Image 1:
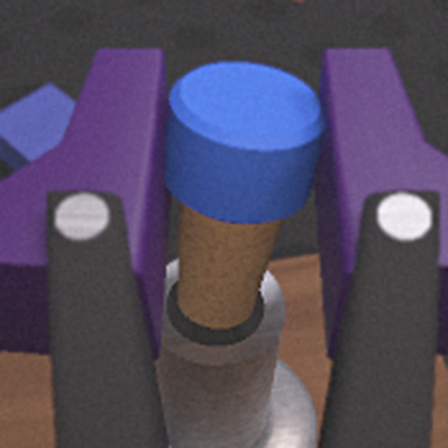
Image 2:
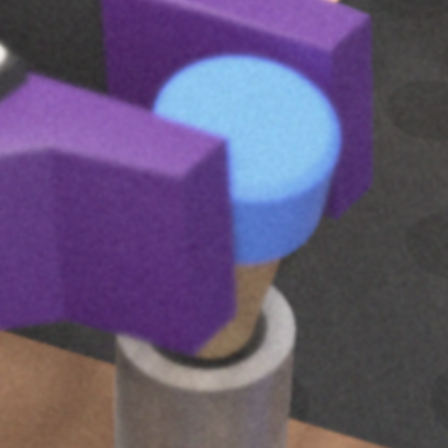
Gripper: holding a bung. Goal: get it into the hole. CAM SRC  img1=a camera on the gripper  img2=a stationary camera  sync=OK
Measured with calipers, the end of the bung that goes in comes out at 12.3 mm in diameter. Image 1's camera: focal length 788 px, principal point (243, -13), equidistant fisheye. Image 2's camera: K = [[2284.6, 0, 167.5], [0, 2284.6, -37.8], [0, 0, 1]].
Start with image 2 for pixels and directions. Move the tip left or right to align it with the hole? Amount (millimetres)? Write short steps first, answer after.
Tip at (205, 316), hole at (205, 324)
Gap along the axis ≈ 1.1 mm
Pushed straight in, it lands at (205, 324)
Its miss has a component of 0.2 px left
Scale that way ≈ 9.85 px/mm
Offset = 0.2 / 9.85 = 0.0 mm
Answer: 0.0 mm
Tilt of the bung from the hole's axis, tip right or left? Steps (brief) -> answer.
Tip at (205, 316)
30 mm back along its center line: (247, 125)
If it were straight, that would be at (214, 85)
The difference has a component of 34.2 px right
At about 10.78 px/mm, that's 34.2 / 10.78 = 3.2 mm
Its back end leans asin(3.2 / 30) = 6° that way, so its tip points left
Answer: left
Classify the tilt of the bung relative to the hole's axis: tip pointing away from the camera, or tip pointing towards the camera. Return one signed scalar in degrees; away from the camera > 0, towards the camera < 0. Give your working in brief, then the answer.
Tip at (205, 316)
30 mm back along its center line: (247, 125)
If it were straight, that would be at (214, 85)
The difference has a component of 34.0 px towards the camera
At about 6.8 px/mm, that's 34.0 / 6.8 = 5.0 mm
Its back end leans asin(5.0 / 30) = 10° that way, so its tip points away from the camera
Answer: 10
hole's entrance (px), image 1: (215, 305)
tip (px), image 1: (215, 300)
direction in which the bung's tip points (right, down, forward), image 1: [-0.14, 0.92, 0.37]
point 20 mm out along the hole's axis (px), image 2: (211, 175)
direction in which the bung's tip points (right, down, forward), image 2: [-0.12, 0.70, 0.71]
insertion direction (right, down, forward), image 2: [-0.02, 0.81, 0.58]
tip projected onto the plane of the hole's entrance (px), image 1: (215, 305)
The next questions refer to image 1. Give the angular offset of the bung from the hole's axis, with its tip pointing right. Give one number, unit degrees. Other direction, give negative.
-5
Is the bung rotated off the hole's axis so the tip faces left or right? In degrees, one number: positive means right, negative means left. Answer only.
-5
